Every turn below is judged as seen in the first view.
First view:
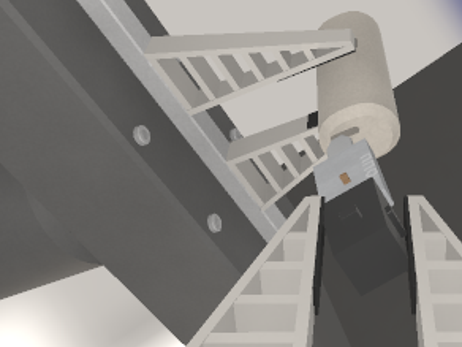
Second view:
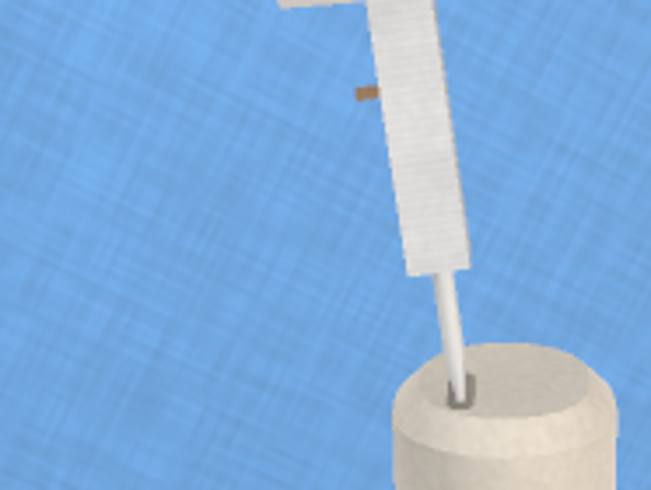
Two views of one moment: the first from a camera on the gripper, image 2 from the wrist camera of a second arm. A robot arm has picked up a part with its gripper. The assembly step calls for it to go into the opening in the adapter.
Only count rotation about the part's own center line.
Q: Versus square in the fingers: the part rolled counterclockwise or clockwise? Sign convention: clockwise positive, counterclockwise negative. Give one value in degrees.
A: -28
